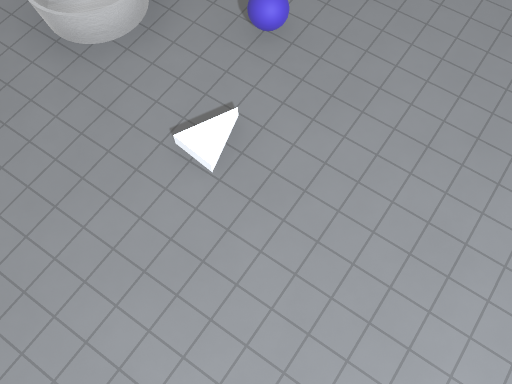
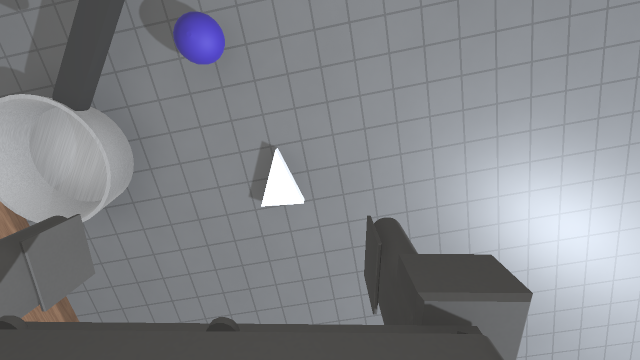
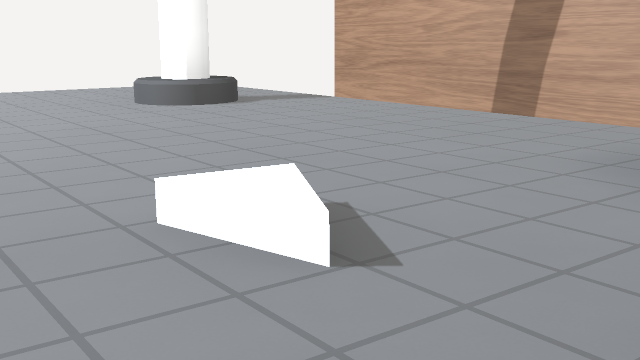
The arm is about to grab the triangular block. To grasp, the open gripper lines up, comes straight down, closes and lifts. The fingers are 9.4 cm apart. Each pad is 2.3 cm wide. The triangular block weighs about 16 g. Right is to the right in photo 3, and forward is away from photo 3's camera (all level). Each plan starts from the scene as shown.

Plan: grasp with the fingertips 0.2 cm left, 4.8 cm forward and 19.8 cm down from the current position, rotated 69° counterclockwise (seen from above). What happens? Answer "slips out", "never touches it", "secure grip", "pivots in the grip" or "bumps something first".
secure grip

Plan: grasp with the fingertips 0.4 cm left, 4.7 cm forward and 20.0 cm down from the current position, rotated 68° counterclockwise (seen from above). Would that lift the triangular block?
Yes

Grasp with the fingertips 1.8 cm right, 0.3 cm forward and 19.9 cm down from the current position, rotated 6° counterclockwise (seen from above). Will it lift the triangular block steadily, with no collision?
Yes

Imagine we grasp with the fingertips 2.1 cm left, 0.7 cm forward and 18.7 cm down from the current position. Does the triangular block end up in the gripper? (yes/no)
no

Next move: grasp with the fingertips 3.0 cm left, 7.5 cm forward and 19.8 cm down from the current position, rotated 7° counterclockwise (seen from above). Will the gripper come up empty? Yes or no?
Yes

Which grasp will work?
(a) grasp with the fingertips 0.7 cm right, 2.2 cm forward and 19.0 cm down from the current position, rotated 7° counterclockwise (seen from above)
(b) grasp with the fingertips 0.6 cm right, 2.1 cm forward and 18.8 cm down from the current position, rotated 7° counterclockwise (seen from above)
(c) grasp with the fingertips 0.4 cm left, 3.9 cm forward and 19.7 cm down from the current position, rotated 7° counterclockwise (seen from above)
(c)
